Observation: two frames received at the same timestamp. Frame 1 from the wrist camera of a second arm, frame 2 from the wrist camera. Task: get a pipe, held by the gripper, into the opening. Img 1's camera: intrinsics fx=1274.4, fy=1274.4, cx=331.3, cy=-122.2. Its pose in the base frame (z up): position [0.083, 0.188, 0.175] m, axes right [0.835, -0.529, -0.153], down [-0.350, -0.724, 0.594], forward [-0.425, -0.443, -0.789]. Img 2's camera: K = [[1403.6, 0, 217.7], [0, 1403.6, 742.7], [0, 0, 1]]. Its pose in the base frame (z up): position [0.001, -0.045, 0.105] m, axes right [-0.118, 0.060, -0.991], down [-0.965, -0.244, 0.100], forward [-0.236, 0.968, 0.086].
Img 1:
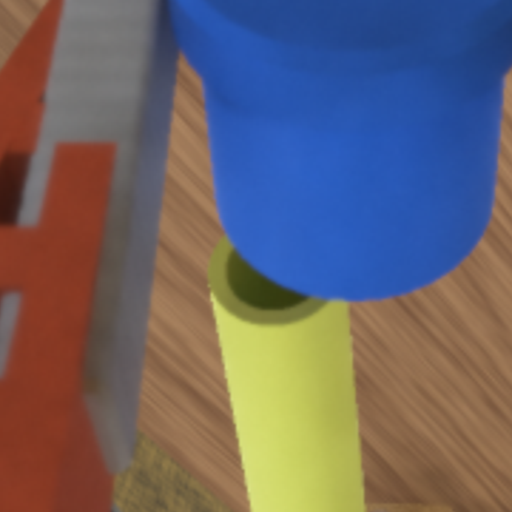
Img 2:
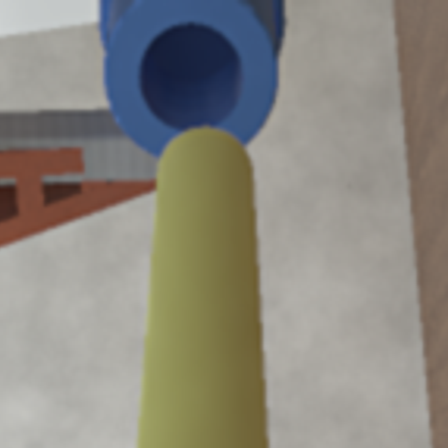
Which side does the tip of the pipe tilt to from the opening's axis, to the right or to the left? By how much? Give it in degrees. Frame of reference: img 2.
0 degrees
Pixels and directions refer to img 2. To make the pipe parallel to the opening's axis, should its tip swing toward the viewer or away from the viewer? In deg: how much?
toward, 2 degrees
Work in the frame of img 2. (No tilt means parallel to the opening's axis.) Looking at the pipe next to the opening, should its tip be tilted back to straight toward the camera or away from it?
Its tip should be tilted back toward the camera.
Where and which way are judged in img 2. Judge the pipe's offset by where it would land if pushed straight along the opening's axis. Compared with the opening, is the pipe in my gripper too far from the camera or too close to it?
It's too far from the camera.
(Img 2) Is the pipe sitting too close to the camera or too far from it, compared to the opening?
Too far
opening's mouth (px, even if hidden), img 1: [354, 184]
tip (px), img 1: [276, 266]
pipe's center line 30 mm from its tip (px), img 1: [303, 466]
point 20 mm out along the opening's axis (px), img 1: [356, 344]
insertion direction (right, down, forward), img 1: [-0.02, -0.80, -0.60]
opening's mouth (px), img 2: [191, 78]
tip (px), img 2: [205, 177]
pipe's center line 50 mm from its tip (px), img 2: [203, 401]
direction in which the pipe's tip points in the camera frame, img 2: [0.00, -0.68, 0.73]
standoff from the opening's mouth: 12 mm
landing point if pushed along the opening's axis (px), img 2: [205, 134]
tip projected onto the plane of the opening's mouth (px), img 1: [268, 167]
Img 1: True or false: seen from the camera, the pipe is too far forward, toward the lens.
False
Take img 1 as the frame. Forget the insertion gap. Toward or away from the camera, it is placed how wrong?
Too far away from the camera
